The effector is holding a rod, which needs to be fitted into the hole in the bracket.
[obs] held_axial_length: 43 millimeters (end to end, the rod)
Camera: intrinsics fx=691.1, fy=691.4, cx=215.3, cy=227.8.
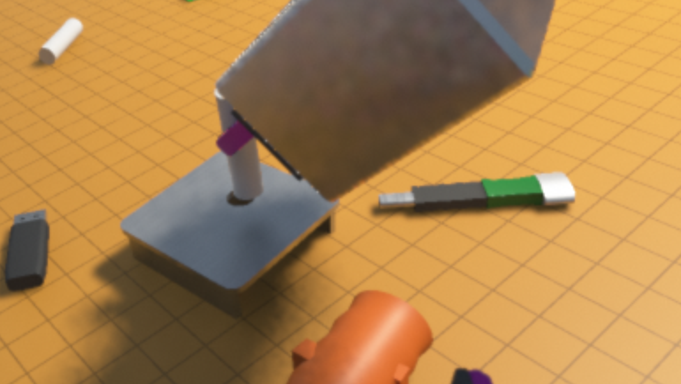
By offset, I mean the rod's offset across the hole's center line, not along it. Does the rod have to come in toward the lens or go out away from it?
out
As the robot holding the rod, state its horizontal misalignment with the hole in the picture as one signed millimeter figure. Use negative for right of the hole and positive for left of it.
-3.5 mm
